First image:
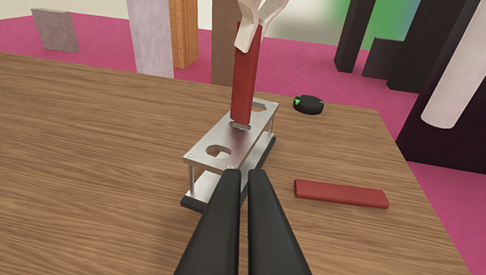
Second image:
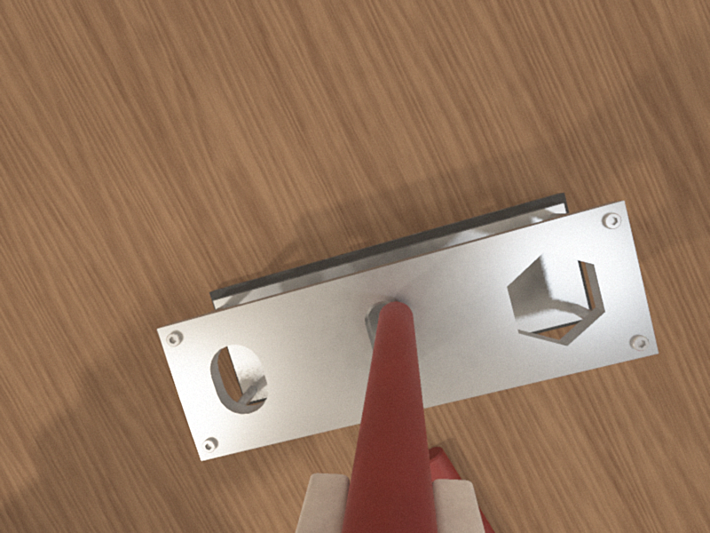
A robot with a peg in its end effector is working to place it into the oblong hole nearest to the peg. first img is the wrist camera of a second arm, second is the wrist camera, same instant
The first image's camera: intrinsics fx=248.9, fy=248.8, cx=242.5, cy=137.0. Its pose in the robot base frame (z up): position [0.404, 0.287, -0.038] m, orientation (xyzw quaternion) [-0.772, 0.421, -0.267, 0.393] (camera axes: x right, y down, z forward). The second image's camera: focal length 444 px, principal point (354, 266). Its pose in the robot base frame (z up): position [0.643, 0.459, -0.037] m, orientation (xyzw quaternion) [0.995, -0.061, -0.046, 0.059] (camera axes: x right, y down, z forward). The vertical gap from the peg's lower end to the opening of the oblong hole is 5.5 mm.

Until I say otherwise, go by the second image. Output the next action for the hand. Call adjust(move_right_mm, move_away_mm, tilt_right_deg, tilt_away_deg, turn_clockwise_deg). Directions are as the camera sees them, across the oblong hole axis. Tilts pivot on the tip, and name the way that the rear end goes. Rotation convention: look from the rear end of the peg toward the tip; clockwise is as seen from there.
adjust(-1.9, 2.3, 1, -2, -16)
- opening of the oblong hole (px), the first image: (239, 125)
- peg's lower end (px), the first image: (239, 120)
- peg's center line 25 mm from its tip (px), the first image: (241, 102)
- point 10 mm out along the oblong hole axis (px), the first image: (240, 118)
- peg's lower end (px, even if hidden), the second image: (395, 339)
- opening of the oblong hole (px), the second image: (390, 341)
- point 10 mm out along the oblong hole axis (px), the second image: (390, 349)
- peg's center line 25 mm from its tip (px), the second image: (395, 366)
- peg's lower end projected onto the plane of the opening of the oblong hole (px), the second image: (395, 335)
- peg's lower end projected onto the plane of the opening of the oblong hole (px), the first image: (239, 124)
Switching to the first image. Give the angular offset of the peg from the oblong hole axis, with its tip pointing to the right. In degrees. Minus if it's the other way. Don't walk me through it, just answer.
-1
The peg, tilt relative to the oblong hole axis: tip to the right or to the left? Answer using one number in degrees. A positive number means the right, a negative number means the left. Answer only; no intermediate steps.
-1
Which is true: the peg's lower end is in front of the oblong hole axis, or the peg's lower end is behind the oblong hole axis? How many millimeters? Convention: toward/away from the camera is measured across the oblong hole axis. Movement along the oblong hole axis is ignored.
behind, 2.8 mm
